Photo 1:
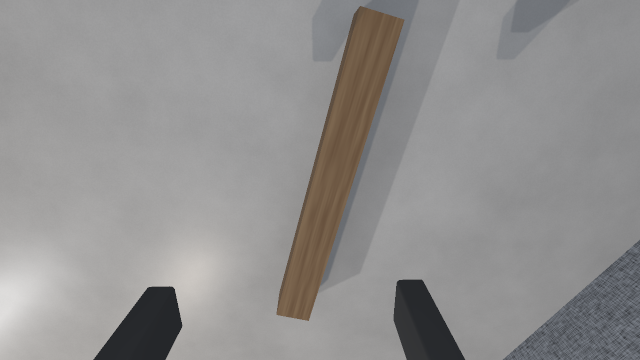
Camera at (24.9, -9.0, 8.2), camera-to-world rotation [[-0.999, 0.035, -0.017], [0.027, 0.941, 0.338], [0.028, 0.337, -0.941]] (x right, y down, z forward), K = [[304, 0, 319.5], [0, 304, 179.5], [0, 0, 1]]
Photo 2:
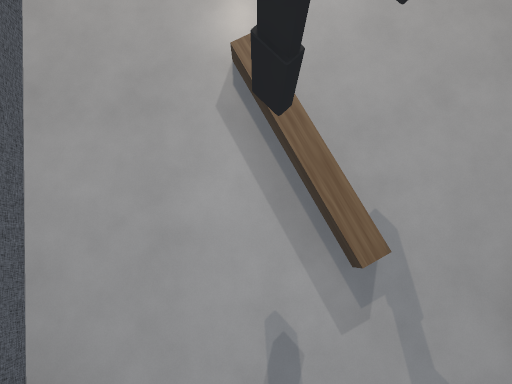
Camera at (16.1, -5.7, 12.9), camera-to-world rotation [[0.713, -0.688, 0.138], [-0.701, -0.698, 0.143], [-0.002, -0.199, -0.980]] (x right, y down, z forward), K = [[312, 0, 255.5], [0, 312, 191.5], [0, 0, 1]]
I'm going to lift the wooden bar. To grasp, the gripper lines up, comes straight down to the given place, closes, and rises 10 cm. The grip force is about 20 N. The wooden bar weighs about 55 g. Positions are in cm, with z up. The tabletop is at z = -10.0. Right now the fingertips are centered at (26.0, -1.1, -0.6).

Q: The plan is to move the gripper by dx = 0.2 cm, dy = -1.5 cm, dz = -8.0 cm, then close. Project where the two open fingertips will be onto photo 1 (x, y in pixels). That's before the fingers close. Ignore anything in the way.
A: (226, 187) and (357, 184)

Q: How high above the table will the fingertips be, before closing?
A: 1.4 cm

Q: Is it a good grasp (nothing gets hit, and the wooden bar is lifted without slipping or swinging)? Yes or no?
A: Yes

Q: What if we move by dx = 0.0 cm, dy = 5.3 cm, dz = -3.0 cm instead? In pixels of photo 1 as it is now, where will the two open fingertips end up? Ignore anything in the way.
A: (222, 347) and (373, 342)

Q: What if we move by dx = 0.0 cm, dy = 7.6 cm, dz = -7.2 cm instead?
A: (244, 318) and (360, 315)
